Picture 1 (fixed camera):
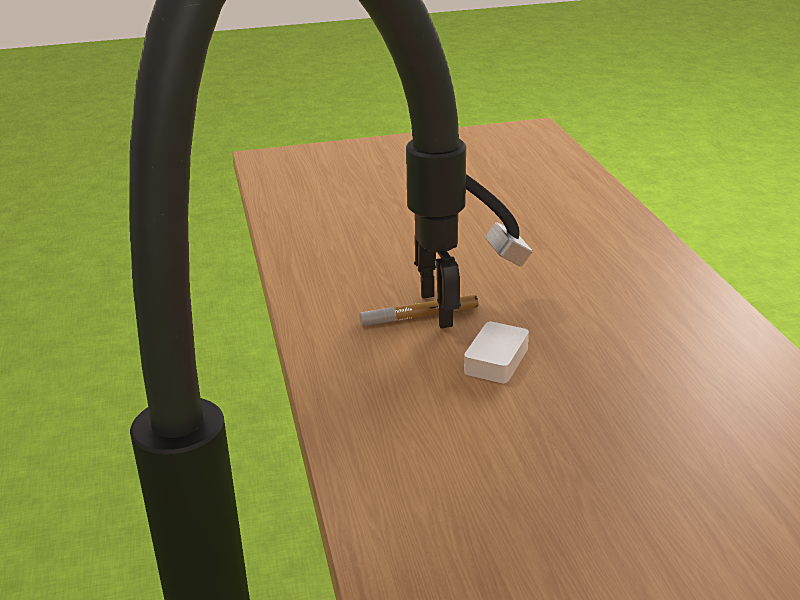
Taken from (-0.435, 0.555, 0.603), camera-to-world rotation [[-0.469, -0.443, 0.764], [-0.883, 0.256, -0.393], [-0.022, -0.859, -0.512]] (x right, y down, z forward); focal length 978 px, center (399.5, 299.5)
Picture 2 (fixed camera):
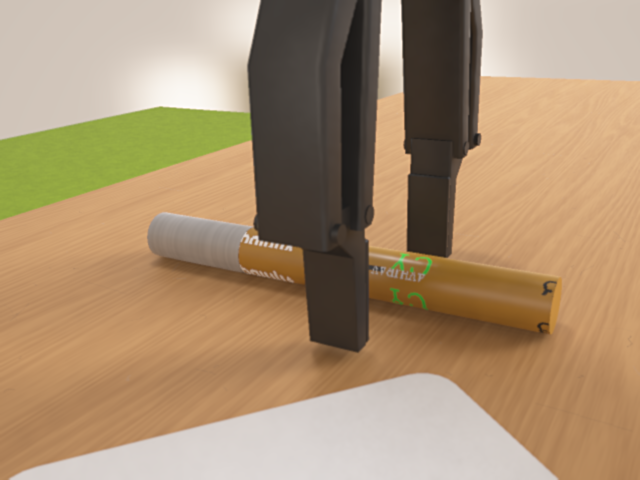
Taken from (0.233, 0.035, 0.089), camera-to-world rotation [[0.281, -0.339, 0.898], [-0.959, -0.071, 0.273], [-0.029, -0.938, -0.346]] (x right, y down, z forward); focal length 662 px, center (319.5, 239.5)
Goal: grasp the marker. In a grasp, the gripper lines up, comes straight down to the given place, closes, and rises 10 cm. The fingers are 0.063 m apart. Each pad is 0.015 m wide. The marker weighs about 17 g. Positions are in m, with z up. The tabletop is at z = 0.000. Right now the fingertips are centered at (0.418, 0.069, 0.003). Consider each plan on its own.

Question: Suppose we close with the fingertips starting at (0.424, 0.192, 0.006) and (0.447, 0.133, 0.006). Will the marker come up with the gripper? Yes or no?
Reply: No

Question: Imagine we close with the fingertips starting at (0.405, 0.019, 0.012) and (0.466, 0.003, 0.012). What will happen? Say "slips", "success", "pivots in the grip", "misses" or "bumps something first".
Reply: bumps something first

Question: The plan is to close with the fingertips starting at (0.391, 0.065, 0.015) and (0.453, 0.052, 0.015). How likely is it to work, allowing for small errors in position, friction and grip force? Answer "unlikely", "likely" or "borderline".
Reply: unlikely

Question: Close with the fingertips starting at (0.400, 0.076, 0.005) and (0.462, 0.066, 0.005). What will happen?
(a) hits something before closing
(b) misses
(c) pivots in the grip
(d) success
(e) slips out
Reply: d

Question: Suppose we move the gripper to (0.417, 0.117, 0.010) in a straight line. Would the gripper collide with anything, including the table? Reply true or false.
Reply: false

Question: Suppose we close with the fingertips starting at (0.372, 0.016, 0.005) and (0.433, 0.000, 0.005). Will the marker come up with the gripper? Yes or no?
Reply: No
